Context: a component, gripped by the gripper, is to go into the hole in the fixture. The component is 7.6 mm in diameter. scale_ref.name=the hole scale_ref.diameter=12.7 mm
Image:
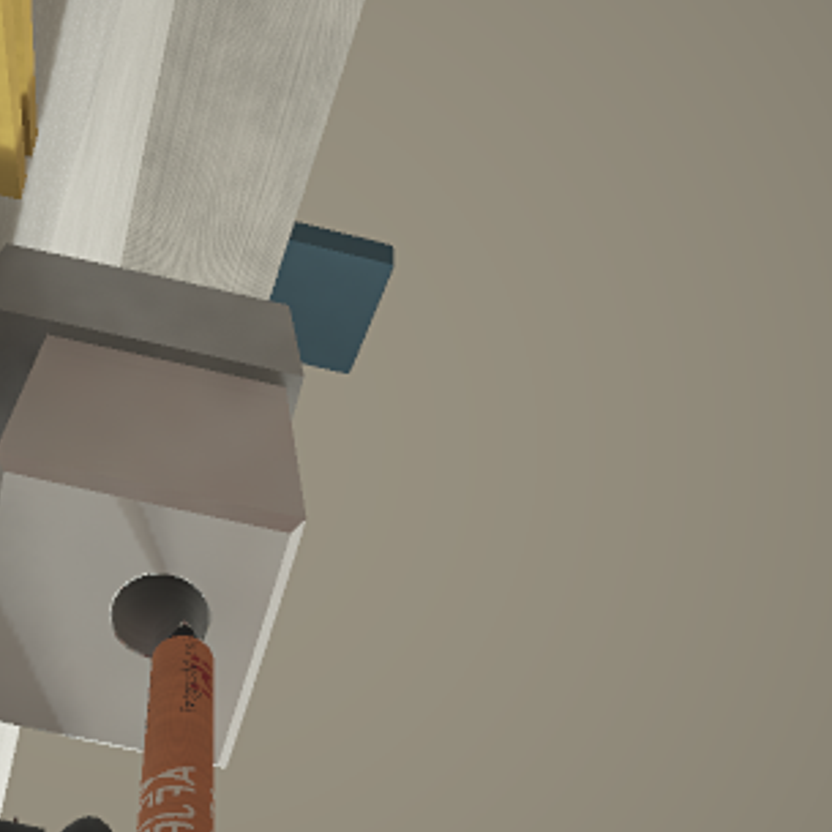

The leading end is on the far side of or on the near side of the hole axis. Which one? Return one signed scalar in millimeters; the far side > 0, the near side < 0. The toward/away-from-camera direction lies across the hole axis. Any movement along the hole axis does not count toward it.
0.6
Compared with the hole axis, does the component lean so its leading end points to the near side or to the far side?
far side
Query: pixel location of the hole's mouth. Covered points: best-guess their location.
(159, 617)
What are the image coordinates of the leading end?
(184, 623)
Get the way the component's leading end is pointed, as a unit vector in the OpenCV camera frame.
[0.05, -0.37, 0.93]
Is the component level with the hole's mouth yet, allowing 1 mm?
yes
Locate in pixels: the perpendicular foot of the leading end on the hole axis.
(159, 617)
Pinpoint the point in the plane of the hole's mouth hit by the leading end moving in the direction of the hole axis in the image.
(184, 622)
